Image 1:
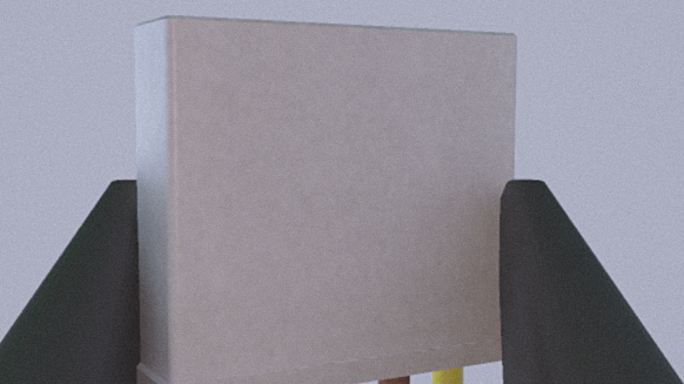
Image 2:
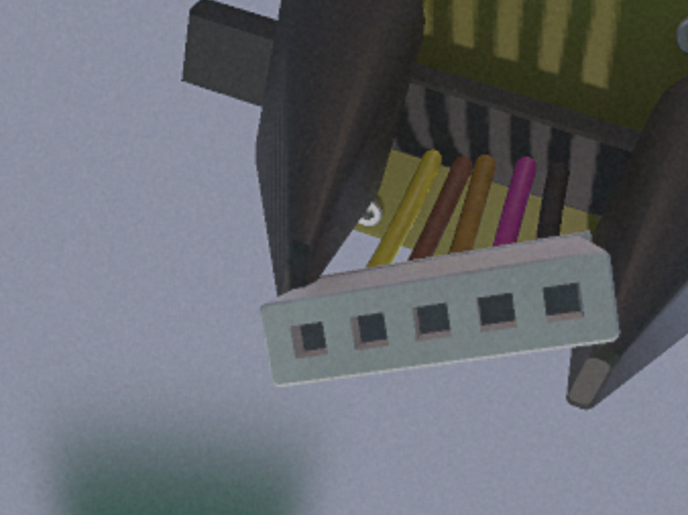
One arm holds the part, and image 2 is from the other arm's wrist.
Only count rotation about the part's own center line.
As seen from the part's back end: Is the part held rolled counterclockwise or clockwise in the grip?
clockwise
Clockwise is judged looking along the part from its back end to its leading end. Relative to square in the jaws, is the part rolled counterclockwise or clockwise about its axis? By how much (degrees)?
clockwise, 28.5°
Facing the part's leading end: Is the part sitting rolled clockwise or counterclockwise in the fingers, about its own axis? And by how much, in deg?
counterclockwise, 28.5°
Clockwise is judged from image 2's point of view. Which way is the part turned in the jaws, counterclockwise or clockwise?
counterclockwise
